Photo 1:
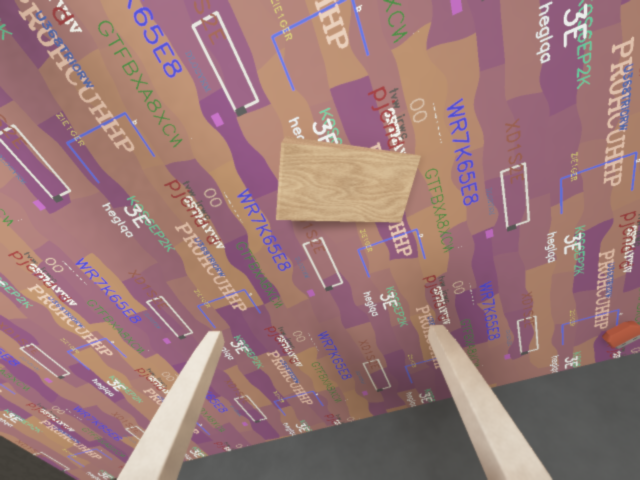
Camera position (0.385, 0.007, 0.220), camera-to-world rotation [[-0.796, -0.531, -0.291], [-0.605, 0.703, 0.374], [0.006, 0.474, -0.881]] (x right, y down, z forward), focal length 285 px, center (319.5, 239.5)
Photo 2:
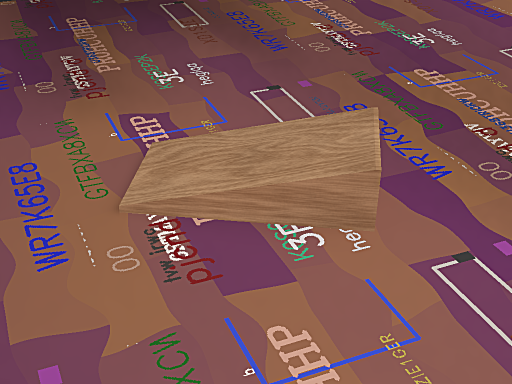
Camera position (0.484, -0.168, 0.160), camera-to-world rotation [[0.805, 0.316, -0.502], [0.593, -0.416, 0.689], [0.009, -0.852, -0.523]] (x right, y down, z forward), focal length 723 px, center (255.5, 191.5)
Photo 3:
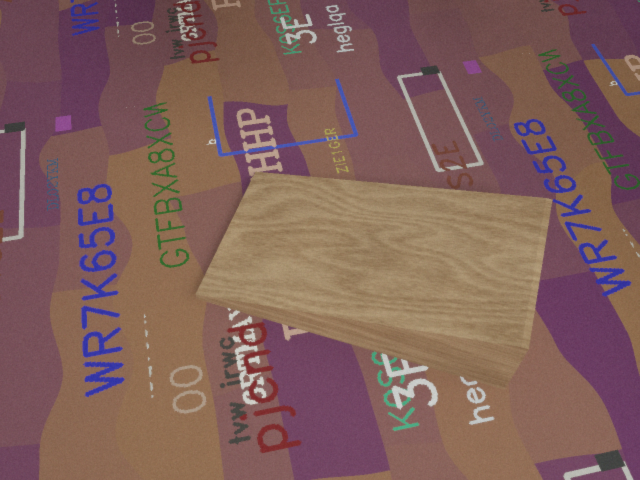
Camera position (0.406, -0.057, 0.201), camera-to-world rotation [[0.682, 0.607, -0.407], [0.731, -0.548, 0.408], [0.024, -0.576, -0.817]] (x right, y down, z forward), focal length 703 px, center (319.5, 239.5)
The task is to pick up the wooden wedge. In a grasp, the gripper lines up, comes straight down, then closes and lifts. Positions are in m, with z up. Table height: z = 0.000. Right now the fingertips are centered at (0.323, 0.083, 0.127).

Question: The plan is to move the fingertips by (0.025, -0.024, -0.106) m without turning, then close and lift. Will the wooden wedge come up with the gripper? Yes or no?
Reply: No

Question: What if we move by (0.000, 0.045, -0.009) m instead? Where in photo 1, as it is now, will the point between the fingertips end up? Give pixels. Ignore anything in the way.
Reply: (274, 369)

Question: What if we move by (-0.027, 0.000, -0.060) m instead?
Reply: (356, 282)
